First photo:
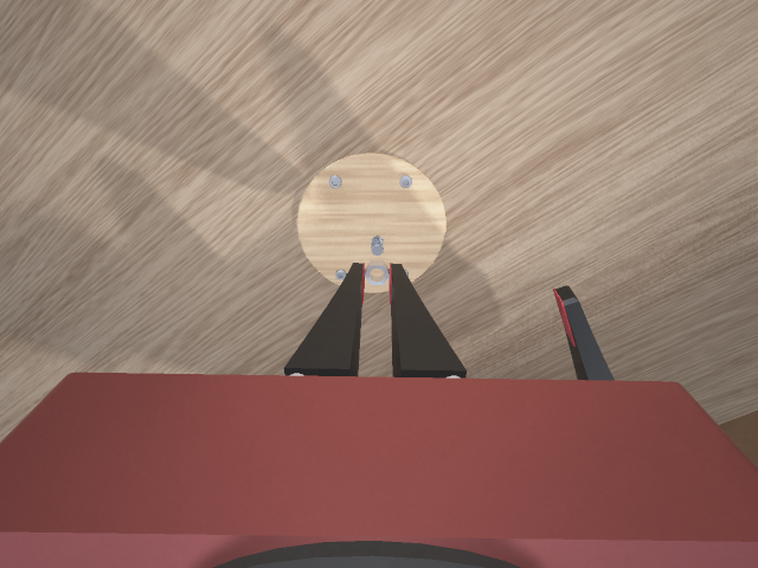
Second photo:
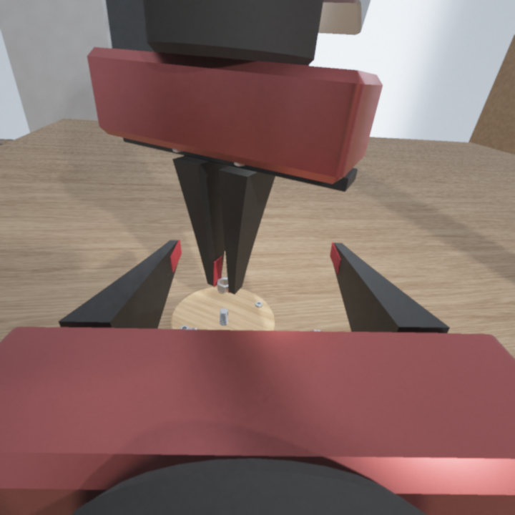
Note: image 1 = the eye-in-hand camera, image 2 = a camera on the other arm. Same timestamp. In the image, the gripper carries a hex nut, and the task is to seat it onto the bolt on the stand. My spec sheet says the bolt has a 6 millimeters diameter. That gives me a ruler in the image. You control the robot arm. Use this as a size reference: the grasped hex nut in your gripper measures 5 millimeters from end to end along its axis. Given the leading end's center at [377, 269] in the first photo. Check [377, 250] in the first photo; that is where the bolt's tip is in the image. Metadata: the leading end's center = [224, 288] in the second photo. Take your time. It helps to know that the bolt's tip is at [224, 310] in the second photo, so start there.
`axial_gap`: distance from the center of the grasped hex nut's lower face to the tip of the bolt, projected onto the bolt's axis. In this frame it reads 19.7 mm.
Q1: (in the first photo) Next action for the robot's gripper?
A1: It's lined up and straight, so push it straight on.

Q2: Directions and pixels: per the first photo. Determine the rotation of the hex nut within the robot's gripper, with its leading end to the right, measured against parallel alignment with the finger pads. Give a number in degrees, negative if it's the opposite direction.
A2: 0.0
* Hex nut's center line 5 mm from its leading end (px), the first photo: [376, 275]
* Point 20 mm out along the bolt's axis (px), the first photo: [377, 270]
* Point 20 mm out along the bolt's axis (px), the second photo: [224, 287]
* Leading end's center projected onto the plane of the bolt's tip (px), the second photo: [224, 310]
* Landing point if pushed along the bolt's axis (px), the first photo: [377, 250]
